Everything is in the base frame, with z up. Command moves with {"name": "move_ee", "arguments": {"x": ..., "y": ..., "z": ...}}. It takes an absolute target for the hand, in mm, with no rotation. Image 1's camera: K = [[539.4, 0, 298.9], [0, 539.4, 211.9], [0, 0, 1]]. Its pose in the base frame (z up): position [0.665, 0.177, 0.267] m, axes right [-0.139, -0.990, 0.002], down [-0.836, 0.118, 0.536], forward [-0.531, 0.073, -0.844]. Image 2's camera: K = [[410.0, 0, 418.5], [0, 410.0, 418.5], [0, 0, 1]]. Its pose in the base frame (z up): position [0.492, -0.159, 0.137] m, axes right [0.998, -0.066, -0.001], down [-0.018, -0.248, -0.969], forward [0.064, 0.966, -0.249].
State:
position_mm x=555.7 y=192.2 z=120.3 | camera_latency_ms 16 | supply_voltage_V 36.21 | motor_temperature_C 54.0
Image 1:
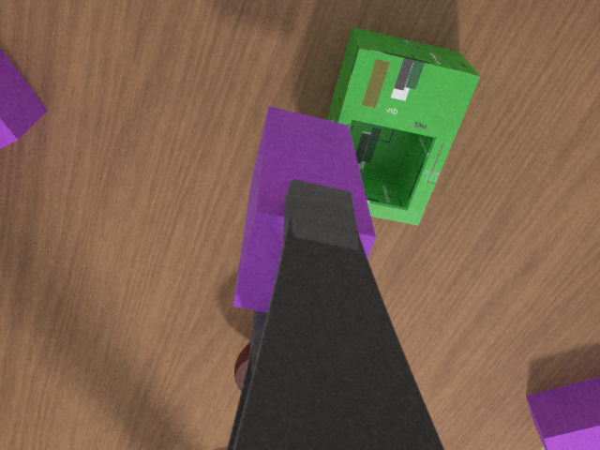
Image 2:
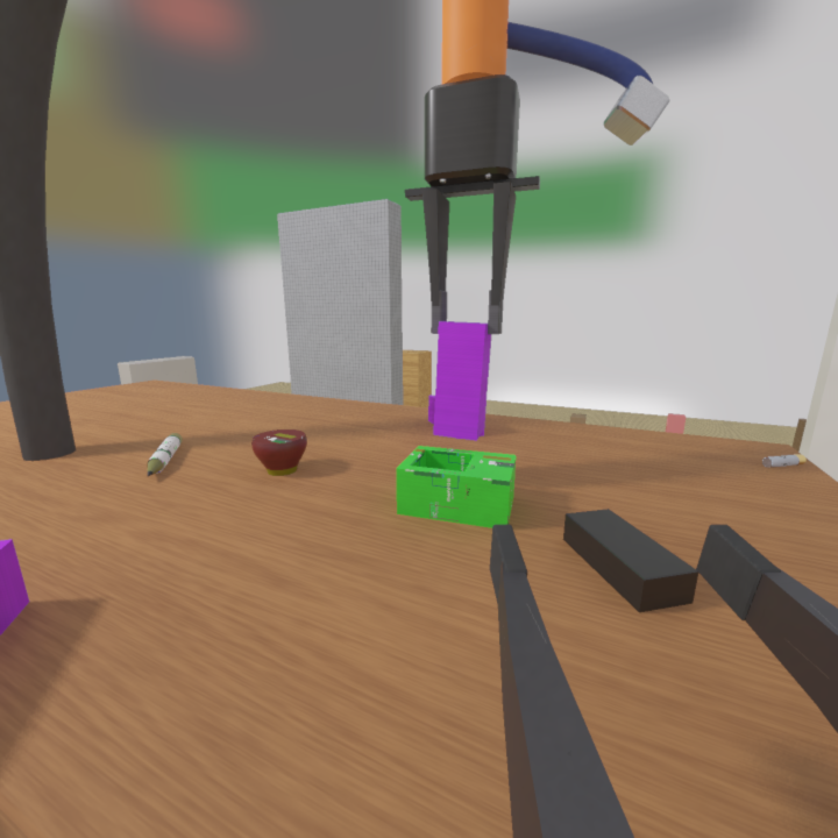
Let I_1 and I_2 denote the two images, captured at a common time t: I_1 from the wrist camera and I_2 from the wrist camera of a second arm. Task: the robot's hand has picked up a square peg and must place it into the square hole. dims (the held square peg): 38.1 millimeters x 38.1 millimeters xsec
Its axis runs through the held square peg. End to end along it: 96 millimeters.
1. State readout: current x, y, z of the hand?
x=555.7 y=192.2 z=120.3
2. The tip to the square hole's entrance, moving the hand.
{"name": "move_ee", "arguments": {"x": 536.5, "y": 152.8, "z": 109.0}}
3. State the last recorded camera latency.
16 ms
